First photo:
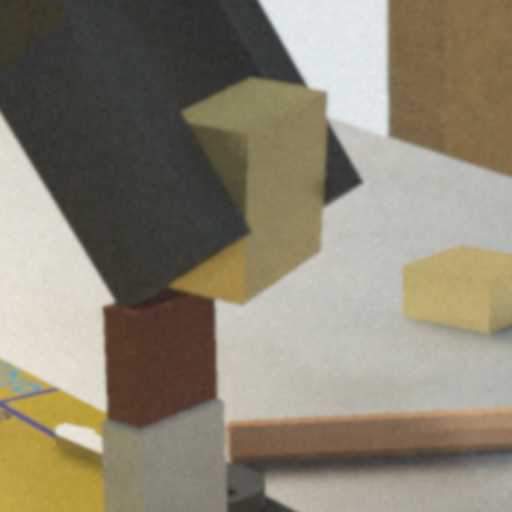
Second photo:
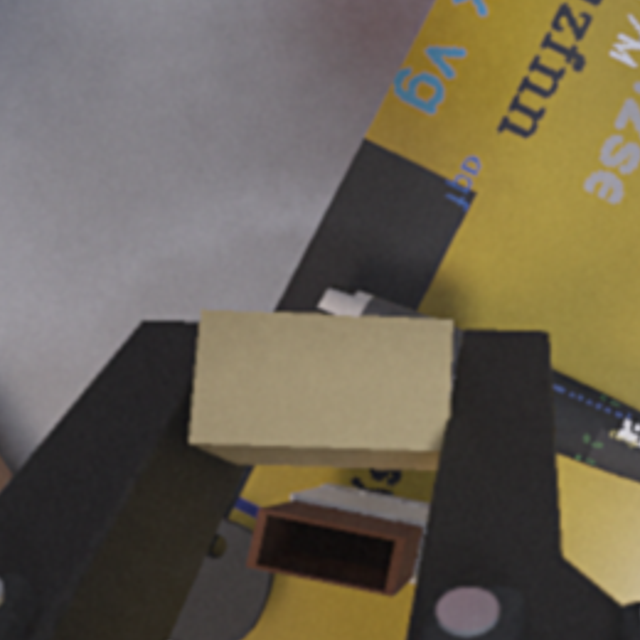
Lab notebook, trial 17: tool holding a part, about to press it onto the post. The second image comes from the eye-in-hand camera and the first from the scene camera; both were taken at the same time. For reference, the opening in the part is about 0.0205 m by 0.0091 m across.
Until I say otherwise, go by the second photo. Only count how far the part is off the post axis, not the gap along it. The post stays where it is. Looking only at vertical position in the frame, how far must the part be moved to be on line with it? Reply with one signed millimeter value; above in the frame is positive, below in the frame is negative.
-17.3 mm
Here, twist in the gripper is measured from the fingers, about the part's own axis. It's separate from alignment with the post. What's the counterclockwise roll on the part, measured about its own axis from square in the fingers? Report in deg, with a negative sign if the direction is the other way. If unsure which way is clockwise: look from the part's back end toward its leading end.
0
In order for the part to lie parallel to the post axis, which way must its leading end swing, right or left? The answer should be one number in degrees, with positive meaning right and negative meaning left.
+6
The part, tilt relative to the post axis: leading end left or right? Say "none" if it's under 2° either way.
Left
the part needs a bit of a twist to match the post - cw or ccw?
cw
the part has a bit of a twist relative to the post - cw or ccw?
ccw
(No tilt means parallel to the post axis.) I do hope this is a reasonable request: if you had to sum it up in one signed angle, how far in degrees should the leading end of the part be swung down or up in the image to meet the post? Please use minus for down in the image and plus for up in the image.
+6°
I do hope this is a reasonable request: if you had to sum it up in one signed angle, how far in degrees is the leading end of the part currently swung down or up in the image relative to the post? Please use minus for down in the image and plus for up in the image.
-6°
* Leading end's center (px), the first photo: (245, 269)
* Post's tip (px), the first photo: (159, 296)
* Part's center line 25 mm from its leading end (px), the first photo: (249, 111)
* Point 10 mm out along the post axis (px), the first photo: (157, 235)
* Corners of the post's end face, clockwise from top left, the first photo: (102, 306), (180, 280), (215, 287), (136, 313)
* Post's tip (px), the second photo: (325, 552)
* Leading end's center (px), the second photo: (346, 412)
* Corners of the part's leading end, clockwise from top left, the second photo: (246, 355), (450, 363), (446, 470), (237, 464)
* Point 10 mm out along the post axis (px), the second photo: (308, 561)
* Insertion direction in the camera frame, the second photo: [0.00, 0.09, 1.00]
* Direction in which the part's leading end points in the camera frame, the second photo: [-0.10, 0.19, 0.98]
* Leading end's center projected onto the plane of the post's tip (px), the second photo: (356, 413)
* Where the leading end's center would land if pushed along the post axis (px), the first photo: (246, 315)
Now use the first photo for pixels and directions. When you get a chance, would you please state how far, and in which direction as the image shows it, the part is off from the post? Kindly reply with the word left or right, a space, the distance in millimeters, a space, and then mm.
right 13.4 mm
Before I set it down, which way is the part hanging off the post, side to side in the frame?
Right
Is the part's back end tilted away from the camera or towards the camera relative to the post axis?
Towards
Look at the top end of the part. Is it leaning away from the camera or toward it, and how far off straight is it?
Toward the camera, 8 degrees
